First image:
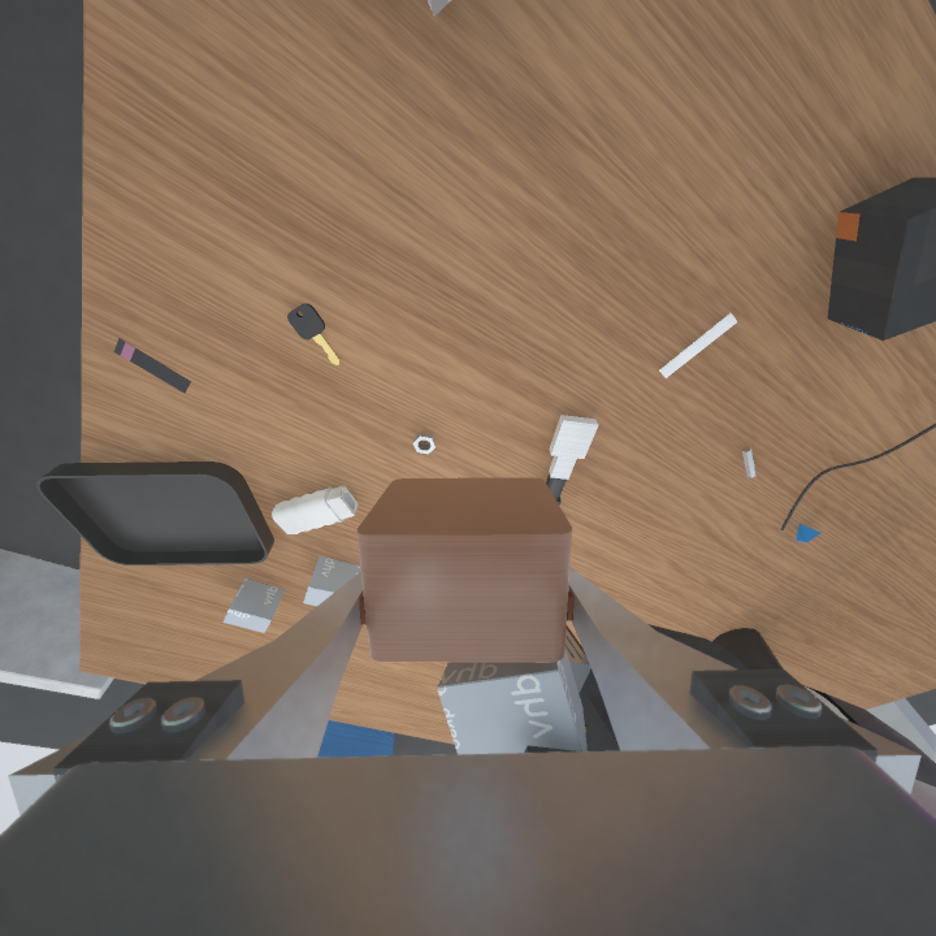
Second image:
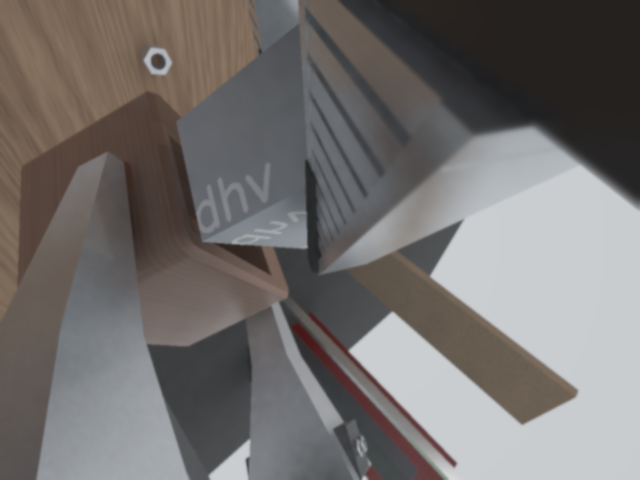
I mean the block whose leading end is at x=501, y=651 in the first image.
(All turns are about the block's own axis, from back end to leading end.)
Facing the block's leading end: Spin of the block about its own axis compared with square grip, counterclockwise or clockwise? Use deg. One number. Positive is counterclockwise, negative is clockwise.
-21.6
